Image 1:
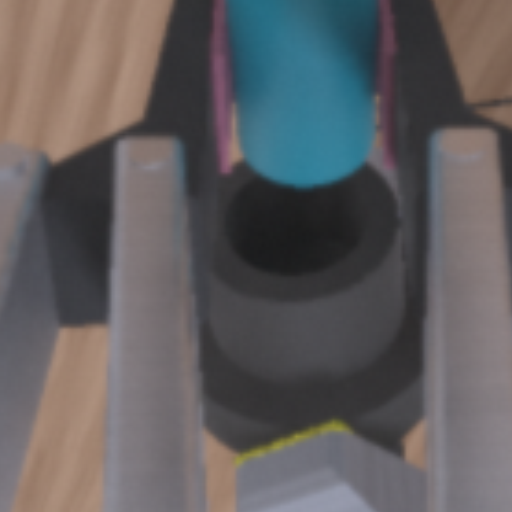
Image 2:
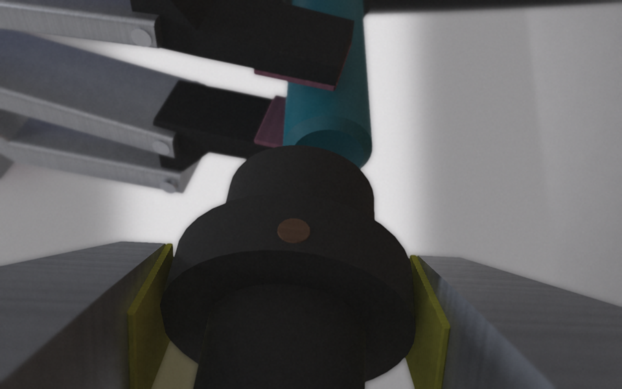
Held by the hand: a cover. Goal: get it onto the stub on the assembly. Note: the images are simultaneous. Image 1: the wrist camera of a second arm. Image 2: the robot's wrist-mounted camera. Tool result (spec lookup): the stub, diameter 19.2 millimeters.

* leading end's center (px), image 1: [295, 218]
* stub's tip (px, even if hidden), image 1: [306, 139]
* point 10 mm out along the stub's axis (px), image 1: [307, 185]
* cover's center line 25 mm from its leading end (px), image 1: [309, 324]
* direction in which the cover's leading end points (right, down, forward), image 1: [-0.10, -0.76, -0.64]
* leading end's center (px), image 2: [301, 199]
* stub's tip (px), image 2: [327, 156]
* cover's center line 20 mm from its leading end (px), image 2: [292, 279]
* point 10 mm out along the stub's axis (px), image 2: [327, 191]
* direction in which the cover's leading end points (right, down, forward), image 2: [0.07, -0.71, 0.70]
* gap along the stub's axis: 0.0108 m
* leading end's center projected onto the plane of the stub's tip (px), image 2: [302, 160]
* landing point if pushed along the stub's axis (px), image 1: [293, 169]
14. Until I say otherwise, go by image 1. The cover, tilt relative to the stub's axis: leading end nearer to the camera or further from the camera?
further
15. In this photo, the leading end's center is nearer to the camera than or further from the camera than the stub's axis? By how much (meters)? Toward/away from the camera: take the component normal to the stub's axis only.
0.0052 m nearer
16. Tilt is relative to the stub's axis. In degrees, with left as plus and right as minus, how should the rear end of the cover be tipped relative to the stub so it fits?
+3°
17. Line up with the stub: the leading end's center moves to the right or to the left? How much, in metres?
0.0019 m right
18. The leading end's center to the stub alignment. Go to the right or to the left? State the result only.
right
